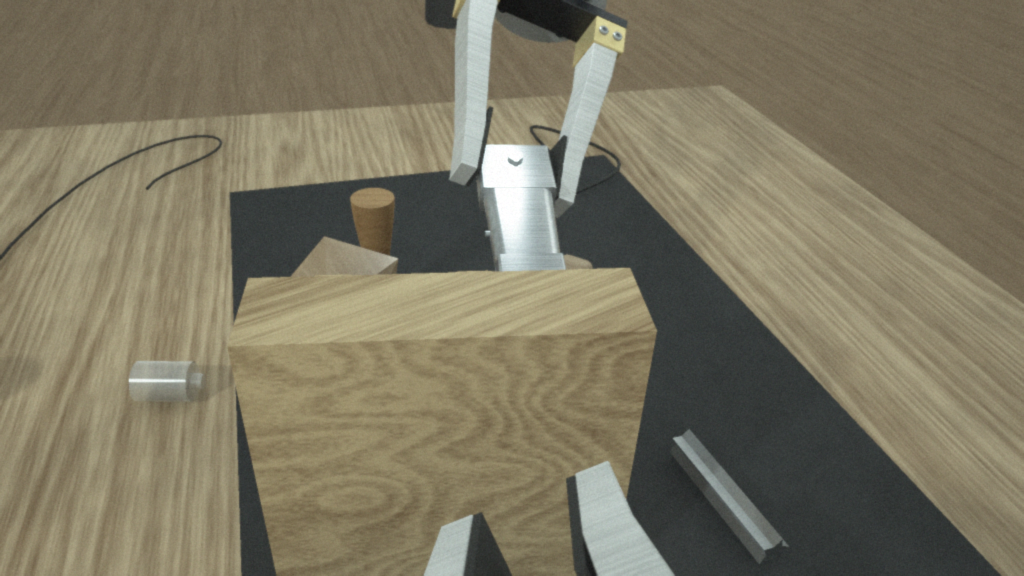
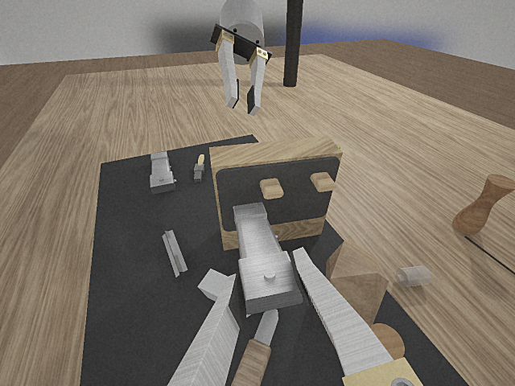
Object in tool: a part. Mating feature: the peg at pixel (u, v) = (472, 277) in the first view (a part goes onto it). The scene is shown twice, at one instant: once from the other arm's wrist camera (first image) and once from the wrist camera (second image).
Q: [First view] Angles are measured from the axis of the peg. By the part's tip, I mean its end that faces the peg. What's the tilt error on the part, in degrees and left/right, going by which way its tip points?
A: 2.2° left
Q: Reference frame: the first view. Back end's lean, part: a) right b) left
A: a
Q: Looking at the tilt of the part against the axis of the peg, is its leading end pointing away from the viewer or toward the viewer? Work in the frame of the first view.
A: away
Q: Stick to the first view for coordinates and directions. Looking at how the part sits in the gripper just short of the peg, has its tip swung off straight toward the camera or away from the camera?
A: Its tip has swung 10.4° away from the camera.
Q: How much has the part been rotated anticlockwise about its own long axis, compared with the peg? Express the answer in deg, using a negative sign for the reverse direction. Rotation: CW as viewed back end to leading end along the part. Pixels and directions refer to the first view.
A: 0.7
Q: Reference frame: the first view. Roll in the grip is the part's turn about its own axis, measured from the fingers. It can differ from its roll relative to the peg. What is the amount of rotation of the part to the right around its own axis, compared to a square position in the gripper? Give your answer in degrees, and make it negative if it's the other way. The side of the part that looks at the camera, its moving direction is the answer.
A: -20.5
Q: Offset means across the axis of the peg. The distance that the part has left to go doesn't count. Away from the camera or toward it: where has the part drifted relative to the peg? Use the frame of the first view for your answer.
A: Away from it
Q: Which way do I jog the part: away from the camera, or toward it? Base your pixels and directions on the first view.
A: toward
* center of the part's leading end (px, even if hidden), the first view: (533,300)
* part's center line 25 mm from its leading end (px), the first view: (526,257)
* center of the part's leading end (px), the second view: (248,211)
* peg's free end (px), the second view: (274,196)
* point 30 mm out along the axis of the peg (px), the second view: (283,220)
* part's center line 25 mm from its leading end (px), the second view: (253,228)
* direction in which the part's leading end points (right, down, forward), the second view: [-0.20, -0.50, 0.84]
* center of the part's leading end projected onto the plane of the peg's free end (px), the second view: (248,210)
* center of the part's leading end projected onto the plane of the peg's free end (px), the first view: (534,303)
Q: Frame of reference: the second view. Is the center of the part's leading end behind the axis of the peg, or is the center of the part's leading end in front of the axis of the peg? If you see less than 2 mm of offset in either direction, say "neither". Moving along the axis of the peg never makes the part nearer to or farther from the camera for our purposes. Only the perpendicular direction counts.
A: behind
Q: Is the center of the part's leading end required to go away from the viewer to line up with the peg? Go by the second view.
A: no
